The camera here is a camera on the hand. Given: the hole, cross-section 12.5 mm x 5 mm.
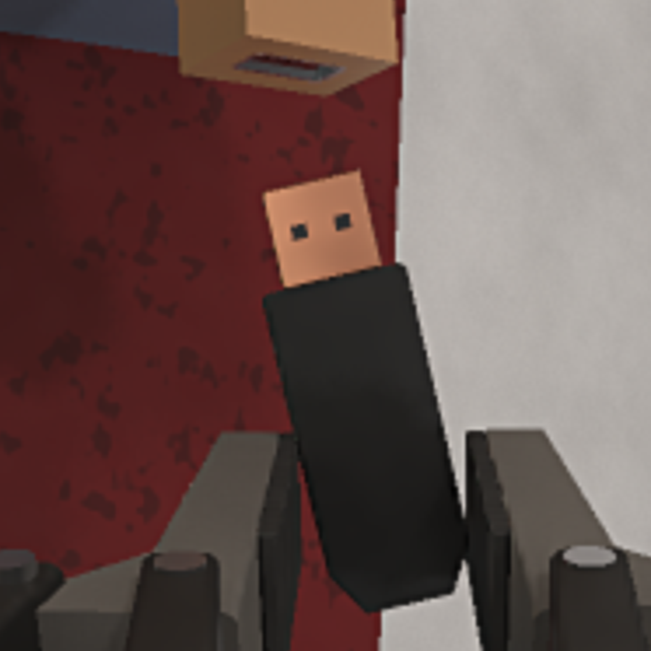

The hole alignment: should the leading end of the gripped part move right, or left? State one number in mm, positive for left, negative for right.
1.7
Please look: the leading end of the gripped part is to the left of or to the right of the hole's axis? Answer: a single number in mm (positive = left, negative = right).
-1.7
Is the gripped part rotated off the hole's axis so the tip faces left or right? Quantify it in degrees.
9° left
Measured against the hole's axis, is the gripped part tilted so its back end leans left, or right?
right
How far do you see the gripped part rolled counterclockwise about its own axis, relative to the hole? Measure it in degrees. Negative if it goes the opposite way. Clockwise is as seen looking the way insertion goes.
39
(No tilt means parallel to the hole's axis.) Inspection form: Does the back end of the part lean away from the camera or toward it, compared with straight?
The back end leans 8° away from the camera.
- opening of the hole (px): (289, 67)
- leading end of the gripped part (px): (310, 182)
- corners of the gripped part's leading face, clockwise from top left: (261, 192), (359, 169), (359, 173), (263, 195)
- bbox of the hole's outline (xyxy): [236, 54, 341, 80]
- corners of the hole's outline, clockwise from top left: (236, 67), (258, 54), (341, 69), (317, 80)
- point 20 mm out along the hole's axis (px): (299, 224)
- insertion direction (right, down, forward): [-0.08, -0.99, 0.09]
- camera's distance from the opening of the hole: 16.1 cm
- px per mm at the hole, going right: 8.1
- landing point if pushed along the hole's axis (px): (303, 66)
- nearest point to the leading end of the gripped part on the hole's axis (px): (296, 184)
